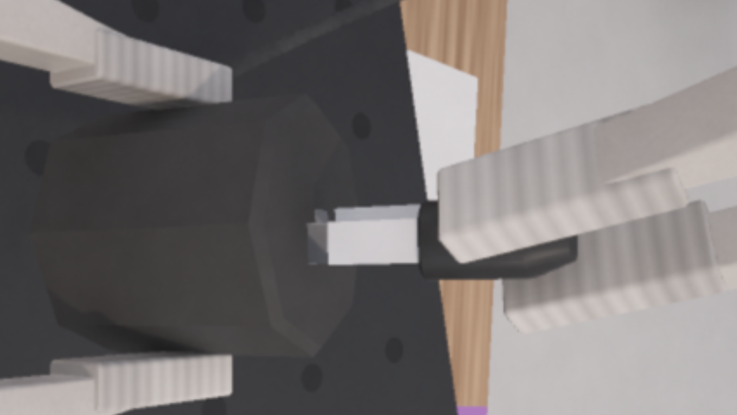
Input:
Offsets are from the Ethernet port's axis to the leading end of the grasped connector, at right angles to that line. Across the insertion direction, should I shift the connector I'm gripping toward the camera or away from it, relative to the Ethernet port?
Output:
I should shift it away from the camera.
